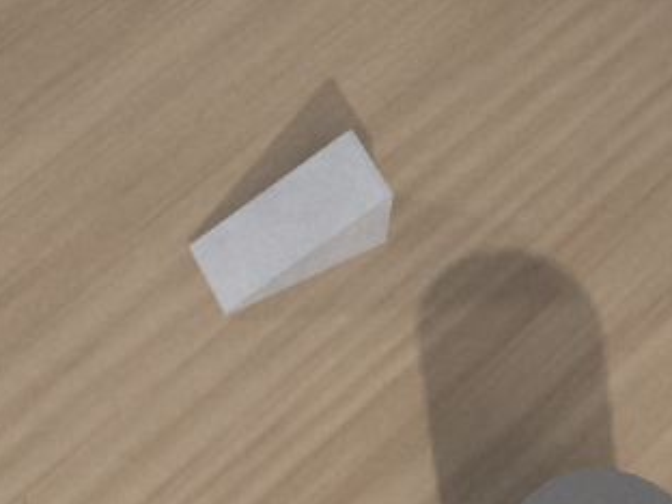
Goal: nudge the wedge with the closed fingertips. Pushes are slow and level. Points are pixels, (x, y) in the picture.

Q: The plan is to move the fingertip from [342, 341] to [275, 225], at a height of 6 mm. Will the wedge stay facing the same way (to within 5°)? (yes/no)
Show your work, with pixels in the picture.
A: In the picture, it goes mostly up.
The center of mass is at [310, 220]. Projected to the push's height, it's at [310, 226].
The push's line passes left of the center of mass.
Pushing up, left of the center of mass, turns it clockwise.
Answer: no
